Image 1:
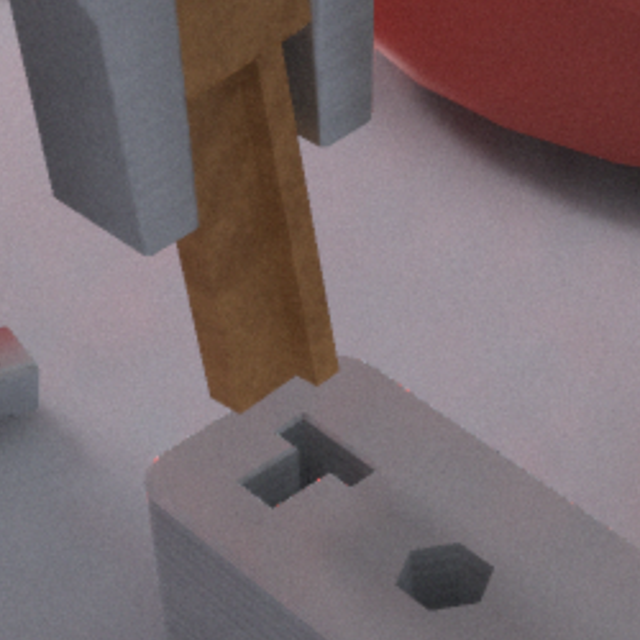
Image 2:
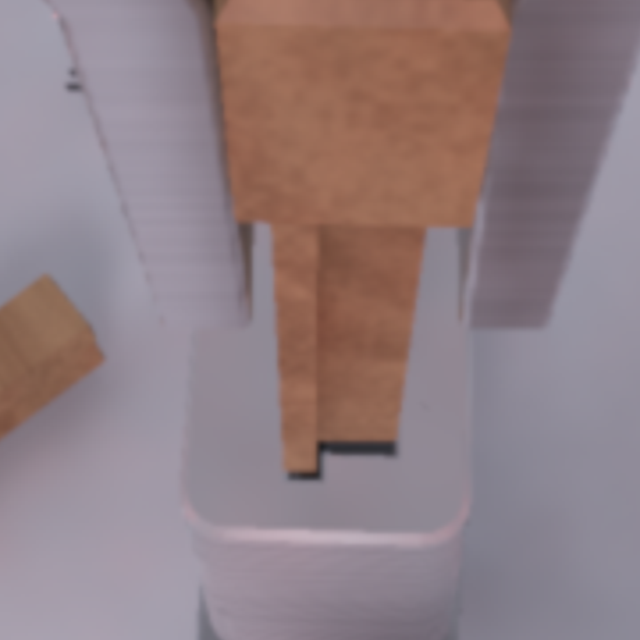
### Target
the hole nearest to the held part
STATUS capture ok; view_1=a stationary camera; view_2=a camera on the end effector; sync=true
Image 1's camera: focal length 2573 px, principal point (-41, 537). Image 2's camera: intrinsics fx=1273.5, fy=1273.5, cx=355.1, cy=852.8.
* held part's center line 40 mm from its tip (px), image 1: (198, 52)
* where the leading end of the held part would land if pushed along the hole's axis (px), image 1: (270, 445)
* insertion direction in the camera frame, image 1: [0.14, 0.71, 0.69]
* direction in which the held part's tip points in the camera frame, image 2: [-0.03, 0.14, 0.99]
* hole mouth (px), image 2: (343, 430)
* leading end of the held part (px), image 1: (265, 381)
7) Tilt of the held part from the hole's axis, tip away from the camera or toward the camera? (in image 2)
away
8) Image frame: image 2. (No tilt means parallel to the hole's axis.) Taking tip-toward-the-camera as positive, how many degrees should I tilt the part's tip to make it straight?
6 degrees
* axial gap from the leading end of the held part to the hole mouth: 9.2 mm
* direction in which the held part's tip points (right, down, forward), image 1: [0.23, 0.74, 0.63]
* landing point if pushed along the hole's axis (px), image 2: (341, 469)
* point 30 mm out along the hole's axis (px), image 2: (340, 227)
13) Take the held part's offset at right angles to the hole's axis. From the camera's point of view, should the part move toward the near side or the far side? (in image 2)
Toward the far side.
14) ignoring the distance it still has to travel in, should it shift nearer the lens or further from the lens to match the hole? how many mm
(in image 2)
further from the lens, 4.6 mm
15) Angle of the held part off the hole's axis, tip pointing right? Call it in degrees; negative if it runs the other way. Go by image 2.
-2
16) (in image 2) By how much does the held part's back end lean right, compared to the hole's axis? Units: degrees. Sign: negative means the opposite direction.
2
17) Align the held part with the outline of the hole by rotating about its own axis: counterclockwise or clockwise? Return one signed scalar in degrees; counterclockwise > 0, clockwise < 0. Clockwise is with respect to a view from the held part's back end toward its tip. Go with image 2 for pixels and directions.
-2
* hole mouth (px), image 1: (298, 467)
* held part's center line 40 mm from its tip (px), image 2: (353, 135)
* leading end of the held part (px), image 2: (340, 419)
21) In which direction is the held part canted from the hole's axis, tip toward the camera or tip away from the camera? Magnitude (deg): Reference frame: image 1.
toward, 3°
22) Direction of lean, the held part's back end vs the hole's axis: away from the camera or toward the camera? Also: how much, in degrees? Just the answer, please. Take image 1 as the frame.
away, 3°
